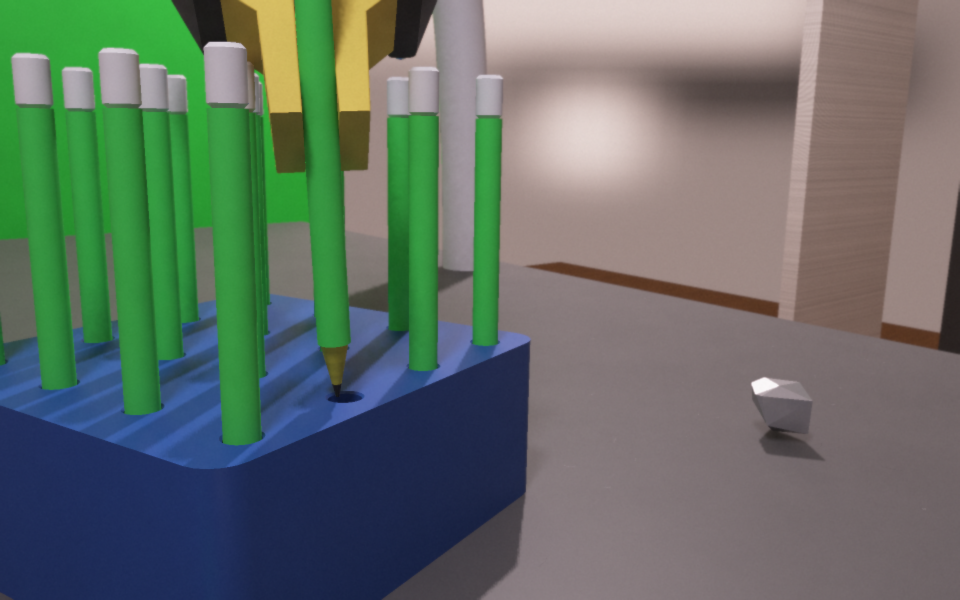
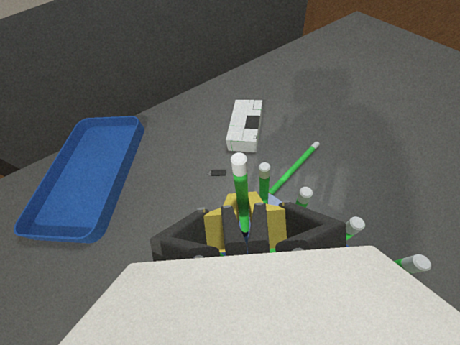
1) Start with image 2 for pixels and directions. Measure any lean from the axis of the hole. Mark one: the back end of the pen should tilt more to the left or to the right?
left
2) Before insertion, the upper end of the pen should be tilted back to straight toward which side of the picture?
Left
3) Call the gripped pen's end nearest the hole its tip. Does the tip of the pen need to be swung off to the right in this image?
Yes.
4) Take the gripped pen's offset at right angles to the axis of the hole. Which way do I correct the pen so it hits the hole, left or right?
left
